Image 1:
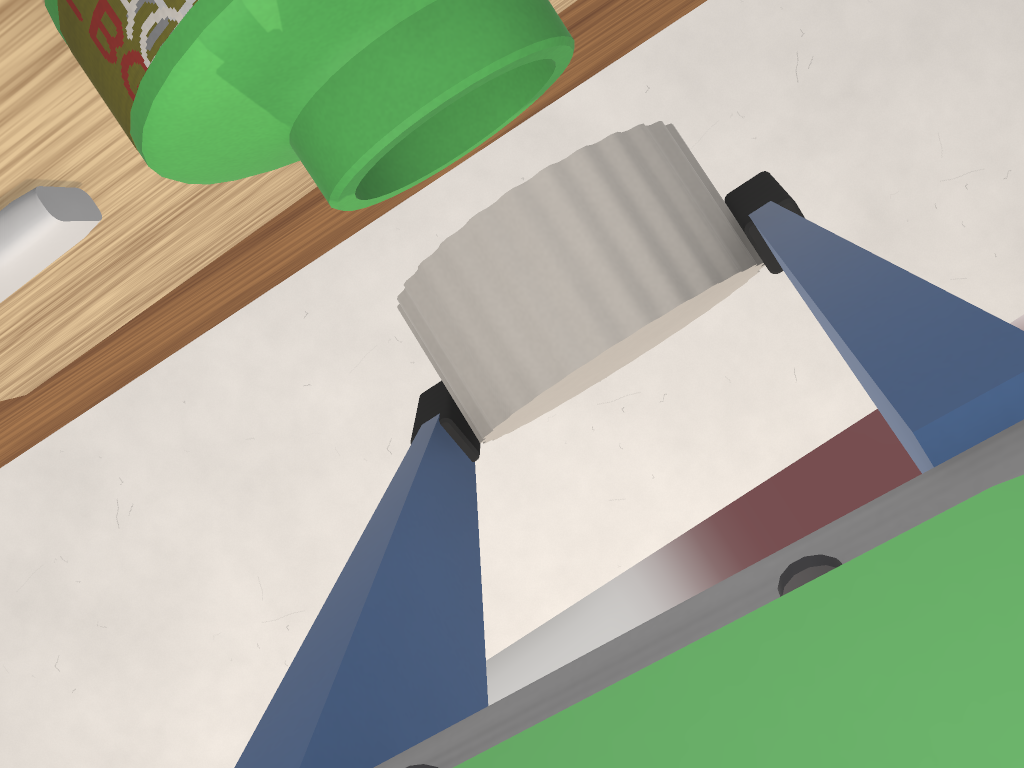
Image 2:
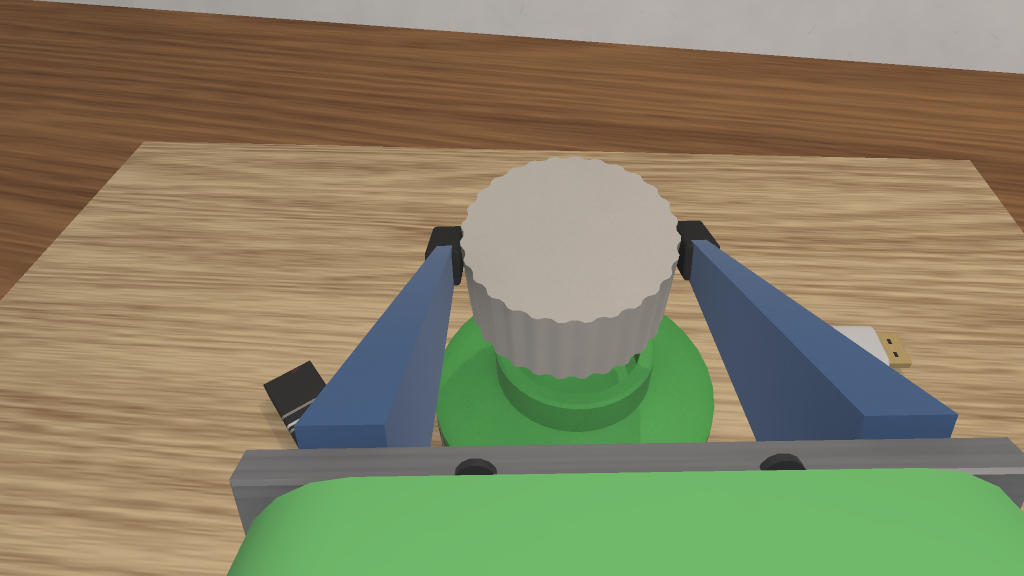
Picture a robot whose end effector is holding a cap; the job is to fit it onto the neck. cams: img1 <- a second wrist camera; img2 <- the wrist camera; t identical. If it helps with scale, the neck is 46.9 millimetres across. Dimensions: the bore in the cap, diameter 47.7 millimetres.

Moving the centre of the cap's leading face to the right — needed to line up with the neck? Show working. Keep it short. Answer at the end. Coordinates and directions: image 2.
Leading end at (566, 293), neck at (574, 340)
Gap along the axis ≈ 19.5 mm
Pushed straight on, it lands at (564, 339)
Its miss has a component of 10.0 px to the left
Scale that way ≈ 3.42 px/mm
Offset = 10.0 / 3.42 = 2.9 mm
=> yes
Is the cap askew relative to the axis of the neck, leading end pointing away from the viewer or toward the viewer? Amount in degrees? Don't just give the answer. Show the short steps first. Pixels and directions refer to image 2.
Leading end at (566, 293)
20 mm back along its center line: (568, 245)
If it were straight, that would be at (569, 237)
The difference has a component of 8.0 px toward the viewer
At about 2.64 px/mm, that's 8.0 / 2.64 = 3.0 mm
Its tail end leans asin(3.0 / 20) = 9° that way, so its leading end points away from the viewer
=> away, 9°
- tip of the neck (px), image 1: (455, 132)
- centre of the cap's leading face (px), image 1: (537, 224)
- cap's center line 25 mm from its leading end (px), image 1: (620, 354)
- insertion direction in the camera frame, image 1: [-0.55, -0.84, -0.05]
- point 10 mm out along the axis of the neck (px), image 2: (576, 317)
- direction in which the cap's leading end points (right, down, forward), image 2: [0.05, 0.59, 0.81]
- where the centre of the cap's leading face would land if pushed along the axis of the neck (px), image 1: (470, 122)
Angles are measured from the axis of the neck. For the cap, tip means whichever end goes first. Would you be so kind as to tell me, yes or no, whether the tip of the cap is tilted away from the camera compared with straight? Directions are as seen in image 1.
Yes
